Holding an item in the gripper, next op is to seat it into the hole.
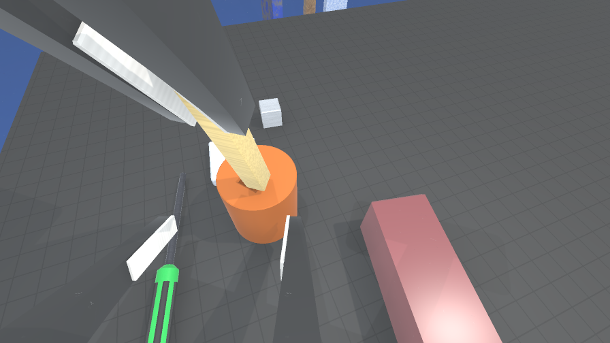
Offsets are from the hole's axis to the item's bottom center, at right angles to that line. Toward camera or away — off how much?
5.0 mm toward the camera.
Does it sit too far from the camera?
No.
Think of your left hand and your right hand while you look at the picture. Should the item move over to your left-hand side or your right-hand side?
It should move over to the left-hand side.
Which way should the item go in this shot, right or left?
It should go left.
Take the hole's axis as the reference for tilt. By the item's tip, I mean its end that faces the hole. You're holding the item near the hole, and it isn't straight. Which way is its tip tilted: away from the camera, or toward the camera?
away
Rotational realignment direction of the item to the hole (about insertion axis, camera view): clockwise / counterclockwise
clockwise
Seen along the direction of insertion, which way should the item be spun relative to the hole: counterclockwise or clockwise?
It should be spun clockwise.
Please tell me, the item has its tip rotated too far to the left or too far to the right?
Too far to the right.
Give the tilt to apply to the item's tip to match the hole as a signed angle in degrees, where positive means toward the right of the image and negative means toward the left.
-8°
